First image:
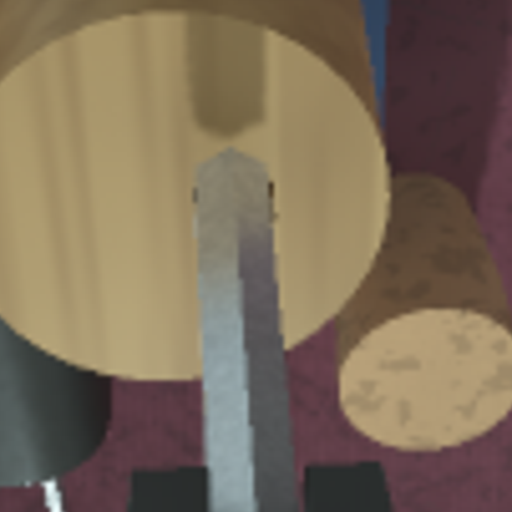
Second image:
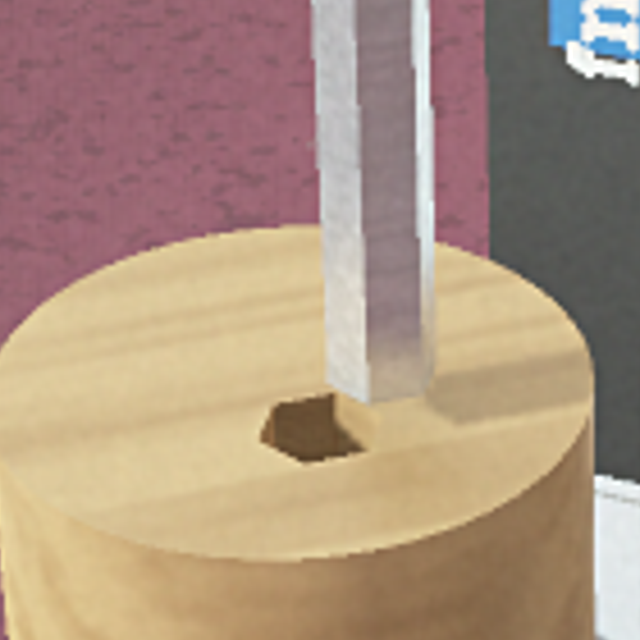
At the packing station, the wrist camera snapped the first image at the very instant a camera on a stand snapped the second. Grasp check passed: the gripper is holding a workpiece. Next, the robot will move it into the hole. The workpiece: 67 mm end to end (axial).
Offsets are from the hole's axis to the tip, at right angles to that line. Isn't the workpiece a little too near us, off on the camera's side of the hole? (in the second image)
No
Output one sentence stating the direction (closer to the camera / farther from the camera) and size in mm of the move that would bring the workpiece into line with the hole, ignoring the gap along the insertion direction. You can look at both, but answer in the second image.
Move it 1.5 mm closer to the camera.
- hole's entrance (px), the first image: [234, 205]
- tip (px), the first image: [230, 183]
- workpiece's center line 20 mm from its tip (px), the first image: [240, 327]
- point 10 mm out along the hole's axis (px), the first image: [238, 272]
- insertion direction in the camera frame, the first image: [0.03, -0.75, 0.66]
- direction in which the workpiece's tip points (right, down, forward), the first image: [0.03, -0.75, 0.66]
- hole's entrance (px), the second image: [320, 428]
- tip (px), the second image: [382, 374]
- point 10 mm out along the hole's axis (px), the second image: [313, 295]
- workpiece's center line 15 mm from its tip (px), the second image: [375, 171]
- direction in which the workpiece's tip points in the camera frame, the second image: [0.06, 0.87, 0.48]
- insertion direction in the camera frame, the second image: [0.07, 0.88, 0.48]
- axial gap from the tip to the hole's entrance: 2.9 mm
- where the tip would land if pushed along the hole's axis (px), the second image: [384, 412]
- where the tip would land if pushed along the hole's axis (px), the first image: [229, 163]
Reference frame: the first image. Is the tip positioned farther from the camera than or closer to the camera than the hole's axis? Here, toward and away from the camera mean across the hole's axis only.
closer
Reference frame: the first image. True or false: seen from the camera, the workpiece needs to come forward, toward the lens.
False
